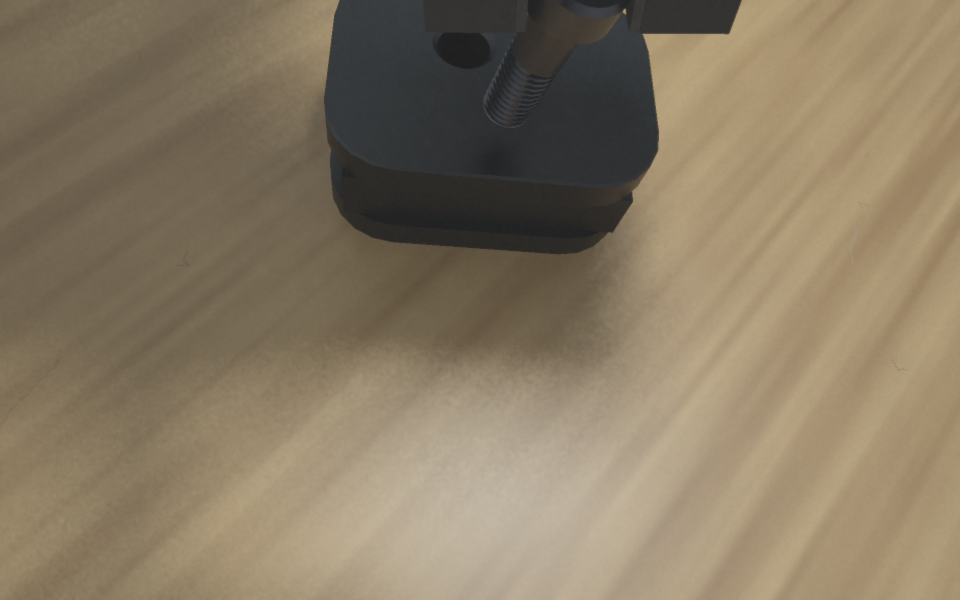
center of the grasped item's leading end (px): (505, 107)
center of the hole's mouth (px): (464, 43)
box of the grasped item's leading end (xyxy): [482, 85, 528, 129]
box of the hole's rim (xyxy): [437, 23, 490, 64]
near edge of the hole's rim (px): (459, 63)
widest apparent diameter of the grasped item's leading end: 49 px
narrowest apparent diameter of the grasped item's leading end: 40 px
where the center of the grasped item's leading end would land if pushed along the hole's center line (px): (498, 132)
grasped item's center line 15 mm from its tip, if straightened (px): (525, 35)
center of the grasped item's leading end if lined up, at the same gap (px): (469, 15)
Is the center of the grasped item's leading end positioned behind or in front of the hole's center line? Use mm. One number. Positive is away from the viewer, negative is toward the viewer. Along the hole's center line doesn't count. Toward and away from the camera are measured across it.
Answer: -17.4
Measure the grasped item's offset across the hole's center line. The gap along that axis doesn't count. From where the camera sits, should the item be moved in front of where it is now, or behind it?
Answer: behind
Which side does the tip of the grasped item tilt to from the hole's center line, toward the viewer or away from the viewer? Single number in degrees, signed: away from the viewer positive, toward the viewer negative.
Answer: 6.8
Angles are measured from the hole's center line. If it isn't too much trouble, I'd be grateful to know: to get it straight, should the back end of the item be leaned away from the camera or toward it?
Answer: Away
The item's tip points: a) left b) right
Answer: a
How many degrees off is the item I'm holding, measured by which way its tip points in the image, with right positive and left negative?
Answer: -8.8°
